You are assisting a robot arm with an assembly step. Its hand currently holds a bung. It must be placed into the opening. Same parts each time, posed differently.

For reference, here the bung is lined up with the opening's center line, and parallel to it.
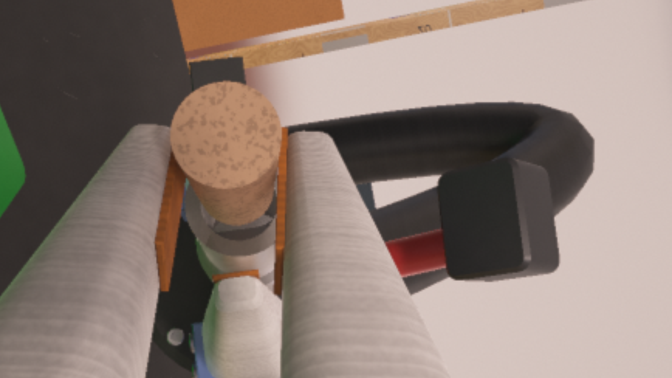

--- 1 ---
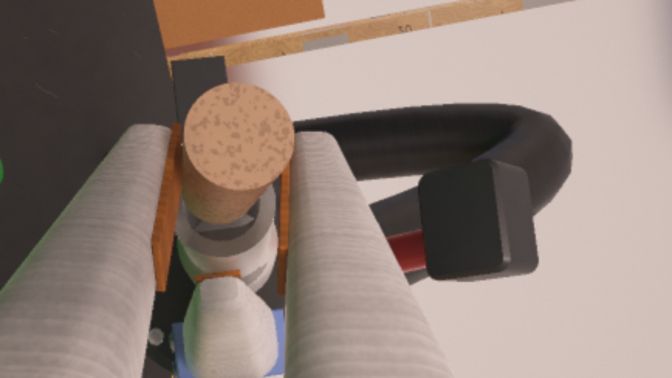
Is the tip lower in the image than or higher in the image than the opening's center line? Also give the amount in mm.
0.3 mm higher
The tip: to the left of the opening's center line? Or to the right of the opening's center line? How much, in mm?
0.1 mm left
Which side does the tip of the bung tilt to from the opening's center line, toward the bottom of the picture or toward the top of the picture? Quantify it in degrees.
0.4° up
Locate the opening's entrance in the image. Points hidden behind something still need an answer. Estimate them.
(221, 203)
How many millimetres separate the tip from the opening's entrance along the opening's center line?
Unclear from nearly end-on: probably 1 to 16 mm. A side view would help.

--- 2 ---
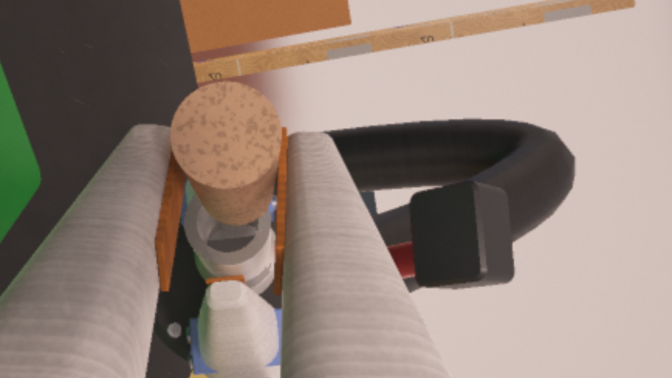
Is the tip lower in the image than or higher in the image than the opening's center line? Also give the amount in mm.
2.6 mm lower
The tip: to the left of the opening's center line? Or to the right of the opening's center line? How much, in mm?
3.7 mm right
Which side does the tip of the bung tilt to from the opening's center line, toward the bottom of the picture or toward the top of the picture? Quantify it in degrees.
0.0°
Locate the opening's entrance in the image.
(227, 221)
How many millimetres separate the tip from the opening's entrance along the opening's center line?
Unclear from nearly end-on: probably 33 to 51 mm. A side view would help.

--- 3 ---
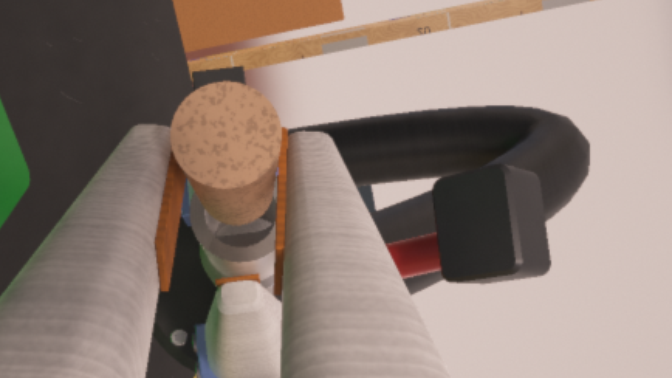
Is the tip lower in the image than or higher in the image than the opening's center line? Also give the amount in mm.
0.0 mm
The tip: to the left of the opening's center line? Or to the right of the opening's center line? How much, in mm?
0.0 mm
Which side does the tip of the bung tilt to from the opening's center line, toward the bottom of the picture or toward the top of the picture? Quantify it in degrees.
0.0°
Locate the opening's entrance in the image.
(240, 211)
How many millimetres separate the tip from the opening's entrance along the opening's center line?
Unclear from nearly end-on: probably 9 to 24 mm. A side view would help.

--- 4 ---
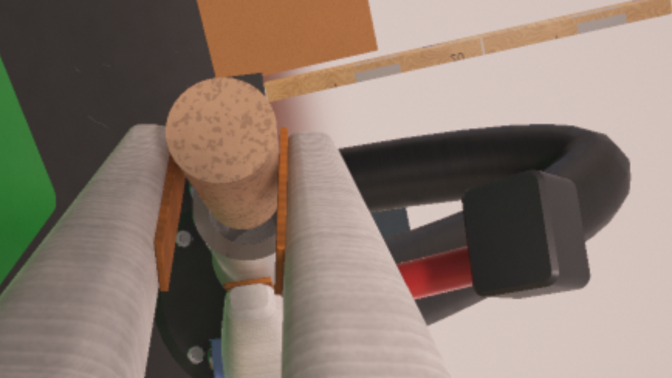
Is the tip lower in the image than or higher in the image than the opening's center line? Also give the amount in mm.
0.1 mm lower
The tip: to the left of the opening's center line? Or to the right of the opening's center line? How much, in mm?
0.0 mm
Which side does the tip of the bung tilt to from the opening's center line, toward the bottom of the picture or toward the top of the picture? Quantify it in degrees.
0.1° down
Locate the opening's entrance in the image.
(247, 206)
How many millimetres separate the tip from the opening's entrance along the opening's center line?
Unclear from nearly end-on: probably 0 to 14 mm. A side view would help.

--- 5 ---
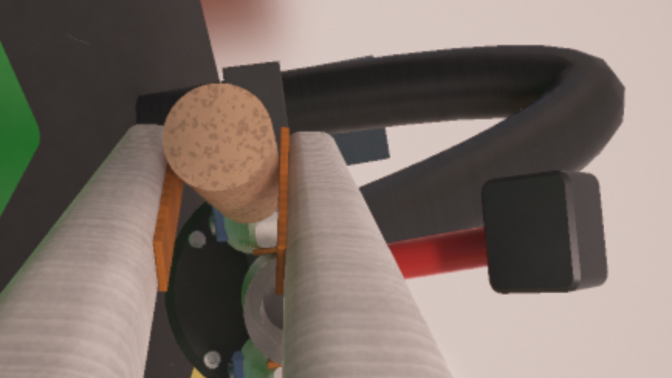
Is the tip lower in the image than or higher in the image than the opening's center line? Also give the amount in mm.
19.6 mm higher
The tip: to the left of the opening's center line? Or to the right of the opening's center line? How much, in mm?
8.8 mm left
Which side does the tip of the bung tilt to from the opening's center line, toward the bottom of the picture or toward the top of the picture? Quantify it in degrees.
6.3° down
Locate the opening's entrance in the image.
(302, 309)
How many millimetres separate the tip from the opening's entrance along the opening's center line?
Unclear from nearly end-on: probably 0 to 6 mm. A side view would help.

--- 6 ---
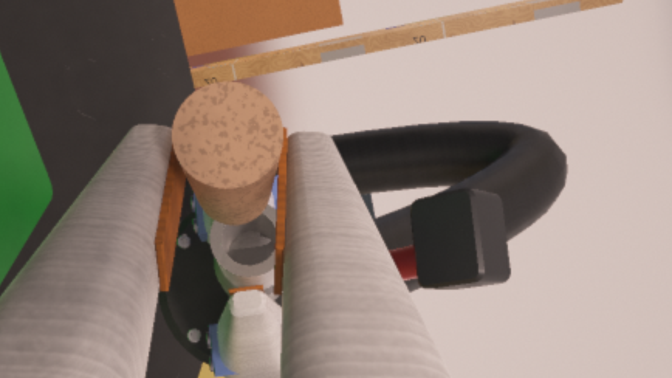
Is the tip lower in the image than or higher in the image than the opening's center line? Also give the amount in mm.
2.0 mm lower
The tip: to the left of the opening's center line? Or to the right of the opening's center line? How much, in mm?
0.9 mm left
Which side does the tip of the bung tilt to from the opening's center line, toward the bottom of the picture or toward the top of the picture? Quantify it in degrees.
0.0°
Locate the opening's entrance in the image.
(249, 237)
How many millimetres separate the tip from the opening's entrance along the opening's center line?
Unclear from nearly end-on: probably 50 to 70 mm. A side view would help.

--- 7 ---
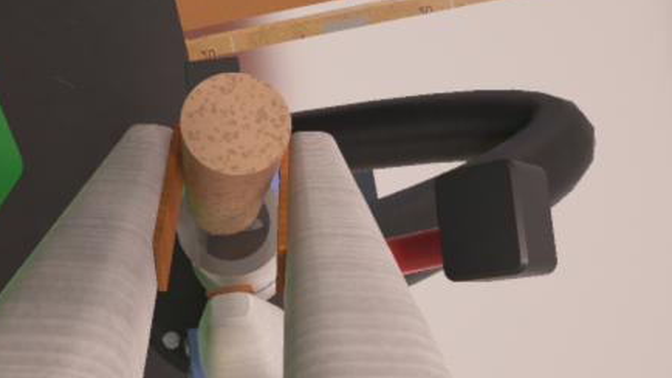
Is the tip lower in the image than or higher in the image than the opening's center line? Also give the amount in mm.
2.1 mm higher
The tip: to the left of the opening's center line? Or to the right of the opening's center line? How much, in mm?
0.7 mm left
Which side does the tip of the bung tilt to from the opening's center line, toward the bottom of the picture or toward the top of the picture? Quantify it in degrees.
7.5° down
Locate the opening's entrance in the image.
(231, 222)
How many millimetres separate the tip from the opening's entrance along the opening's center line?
Unclear from nearly end-on: probably 1 to 15 mm. A side view would help.
